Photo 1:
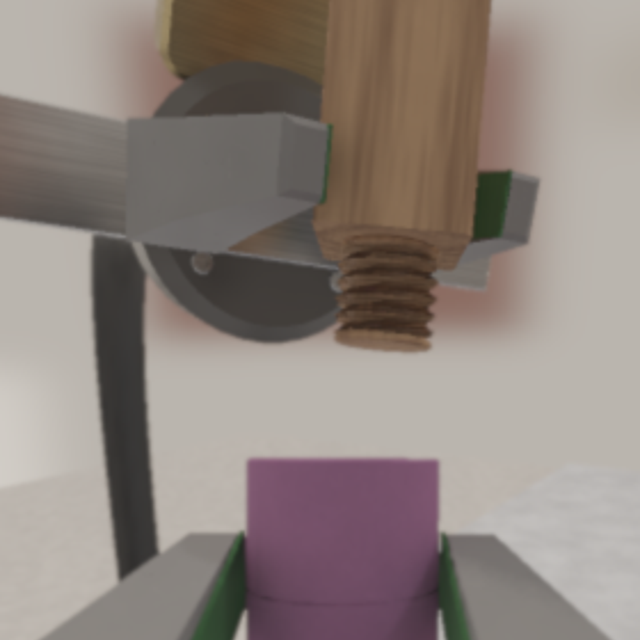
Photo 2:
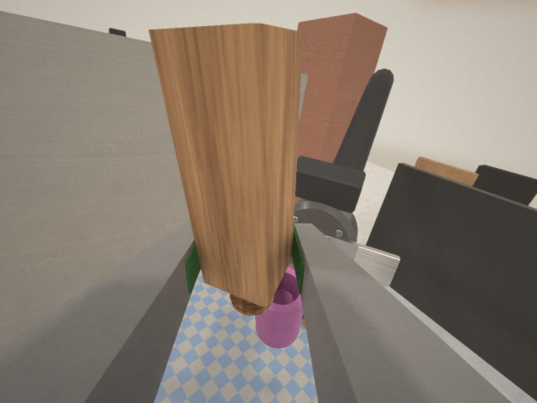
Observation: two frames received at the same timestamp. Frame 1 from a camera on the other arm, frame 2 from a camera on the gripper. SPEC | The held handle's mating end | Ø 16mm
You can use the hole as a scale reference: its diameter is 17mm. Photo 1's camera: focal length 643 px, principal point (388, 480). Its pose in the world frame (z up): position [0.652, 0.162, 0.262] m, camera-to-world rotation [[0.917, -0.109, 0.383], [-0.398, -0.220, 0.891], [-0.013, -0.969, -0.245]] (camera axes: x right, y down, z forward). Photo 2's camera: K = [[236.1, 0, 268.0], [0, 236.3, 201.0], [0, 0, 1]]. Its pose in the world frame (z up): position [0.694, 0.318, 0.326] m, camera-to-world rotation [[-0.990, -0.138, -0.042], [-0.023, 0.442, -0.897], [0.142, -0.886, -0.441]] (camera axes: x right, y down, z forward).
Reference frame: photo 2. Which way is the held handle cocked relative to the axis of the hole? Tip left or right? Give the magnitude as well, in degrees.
2.7 degrees right

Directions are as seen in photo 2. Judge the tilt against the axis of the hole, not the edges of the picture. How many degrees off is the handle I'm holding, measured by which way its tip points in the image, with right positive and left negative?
2.7°

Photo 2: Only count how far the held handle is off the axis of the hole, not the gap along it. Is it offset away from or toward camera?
Toward

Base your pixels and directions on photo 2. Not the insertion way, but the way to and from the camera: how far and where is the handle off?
16 mm too close to the camera

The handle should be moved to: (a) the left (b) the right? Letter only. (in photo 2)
b

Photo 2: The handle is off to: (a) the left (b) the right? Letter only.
a

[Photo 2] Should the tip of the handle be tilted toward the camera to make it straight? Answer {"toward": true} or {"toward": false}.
{"toward": false}
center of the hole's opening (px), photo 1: (344, 457)
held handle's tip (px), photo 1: (382, 346)
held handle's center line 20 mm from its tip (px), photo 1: (393, 214)
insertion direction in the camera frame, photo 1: [-0.01, 1.00, 0.03]
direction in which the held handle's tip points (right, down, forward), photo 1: [-0.08, 0.99, 0.09]
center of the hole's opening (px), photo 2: (281, 287)
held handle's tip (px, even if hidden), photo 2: (252, 296)
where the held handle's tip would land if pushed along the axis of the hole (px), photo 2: (252, 320)
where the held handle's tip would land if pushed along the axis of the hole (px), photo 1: (381, 458)
